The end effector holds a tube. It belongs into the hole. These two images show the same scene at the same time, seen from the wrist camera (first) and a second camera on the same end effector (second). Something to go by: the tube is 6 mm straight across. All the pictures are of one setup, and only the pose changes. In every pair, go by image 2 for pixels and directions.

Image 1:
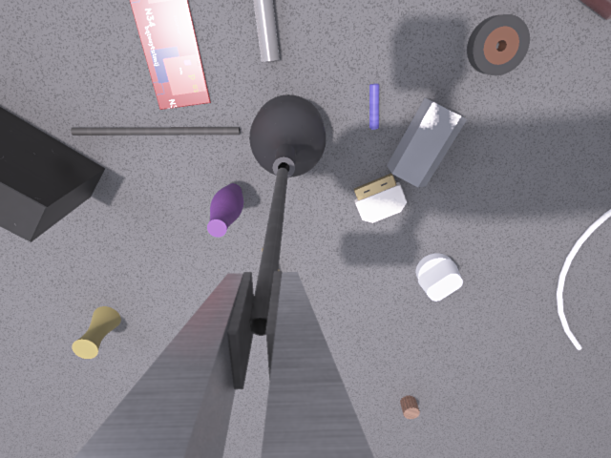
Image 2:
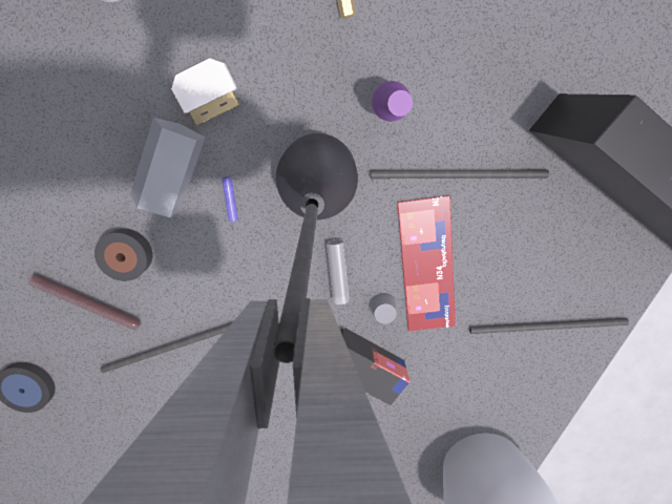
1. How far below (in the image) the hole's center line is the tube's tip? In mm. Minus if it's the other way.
0.2
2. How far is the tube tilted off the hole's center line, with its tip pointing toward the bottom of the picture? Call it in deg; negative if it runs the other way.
0
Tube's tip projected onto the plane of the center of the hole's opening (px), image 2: (312, 204)

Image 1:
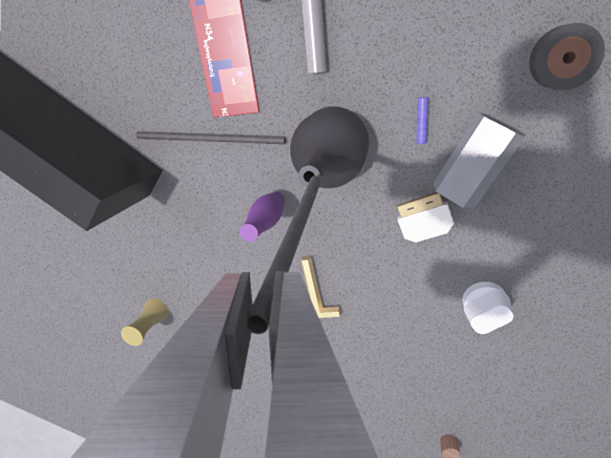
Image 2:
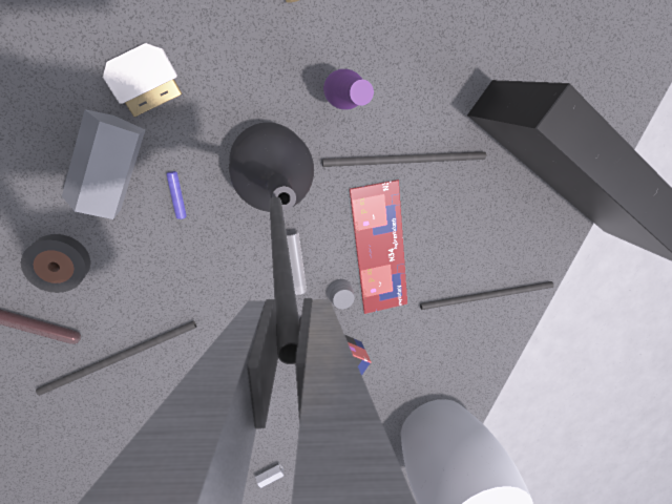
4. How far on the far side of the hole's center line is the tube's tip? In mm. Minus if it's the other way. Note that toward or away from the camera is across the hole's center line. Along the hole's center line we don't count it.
-1.7
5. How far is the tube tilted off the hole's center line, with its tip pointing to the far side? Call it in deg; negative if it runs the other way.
1
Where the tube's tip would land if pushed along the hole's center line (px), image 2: (274, 198)

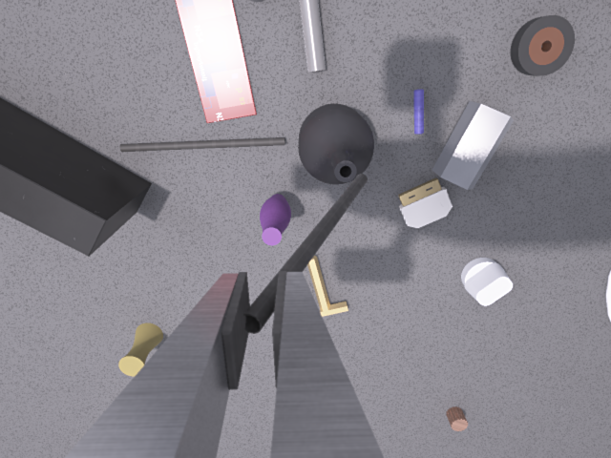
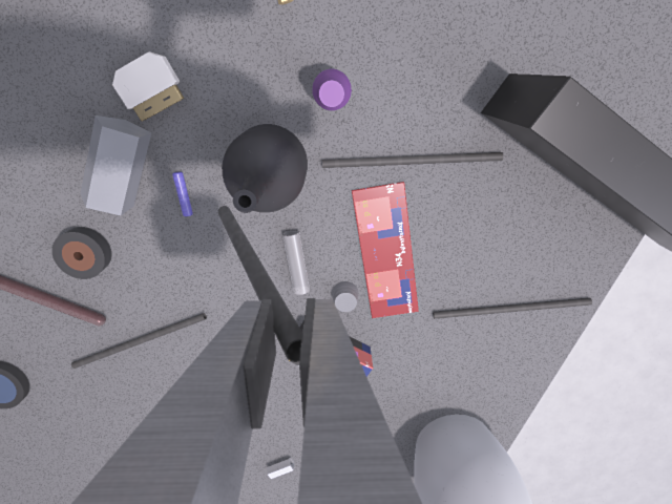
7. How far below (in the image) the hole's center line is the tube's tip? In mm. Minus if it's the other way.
0.3
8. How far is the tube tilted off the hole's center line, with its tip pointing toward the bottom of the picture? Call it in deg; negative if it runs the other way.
2
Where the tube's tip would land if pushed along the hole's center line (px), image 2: (231, 202)

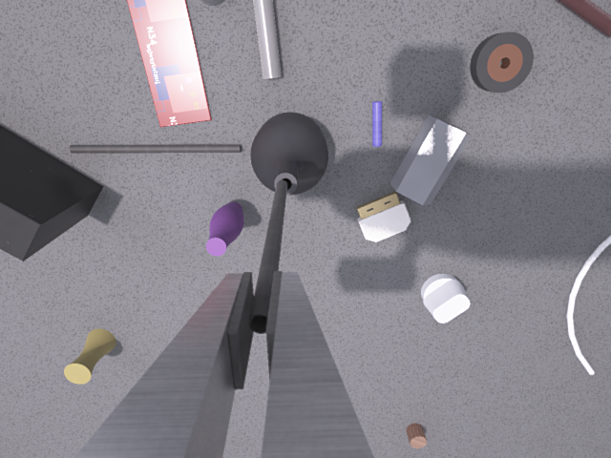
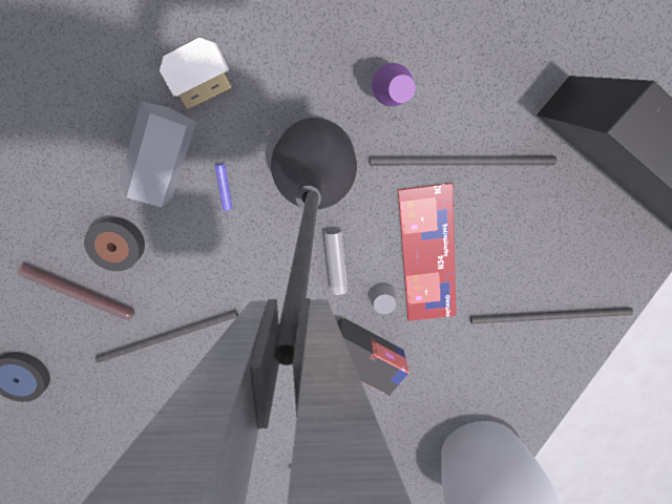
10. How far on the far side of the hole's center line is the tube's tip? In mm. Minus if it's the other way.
-1.1
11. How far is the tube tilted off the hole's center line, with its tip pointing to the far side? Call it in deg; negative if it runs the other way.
0
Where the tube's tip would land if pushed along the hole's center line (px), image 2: (312, 196)

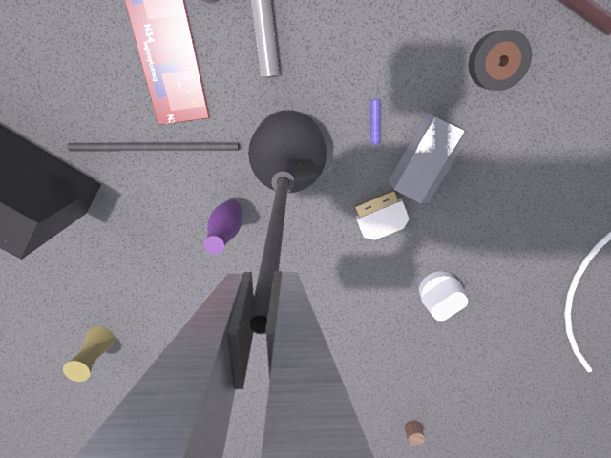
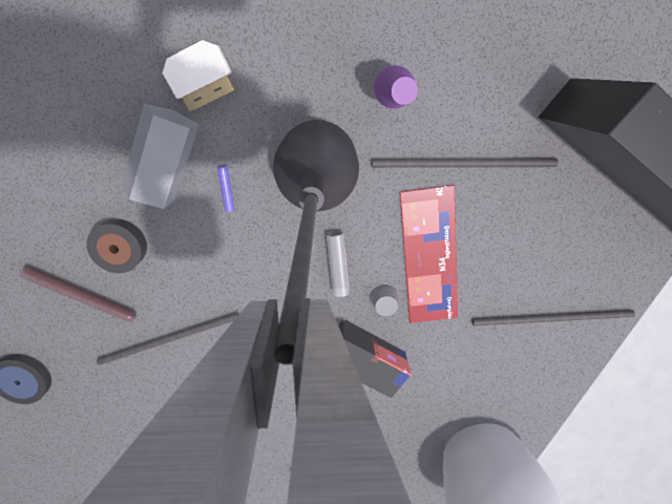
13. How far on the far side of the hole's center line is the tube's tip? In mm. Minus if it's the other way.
0.0
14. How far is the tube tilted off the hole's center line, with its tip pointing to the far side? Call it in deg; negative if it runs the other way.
0
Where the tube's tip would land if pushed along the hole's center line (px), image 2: (311, 199)

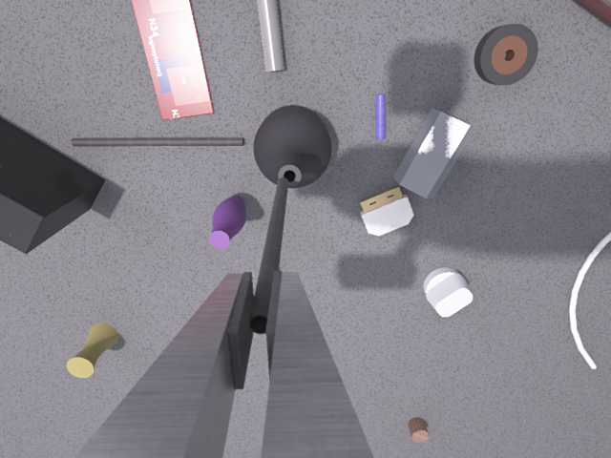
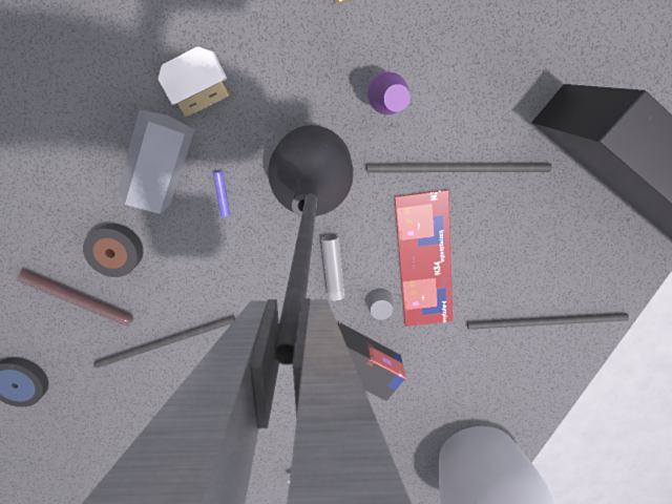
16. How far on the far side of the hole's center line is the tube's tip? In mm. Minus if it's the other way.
-4.1
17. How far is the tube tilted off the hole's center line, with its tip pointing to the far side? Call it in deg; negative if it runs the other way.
0
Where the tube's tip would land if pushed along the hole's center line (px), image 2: (311, 199)
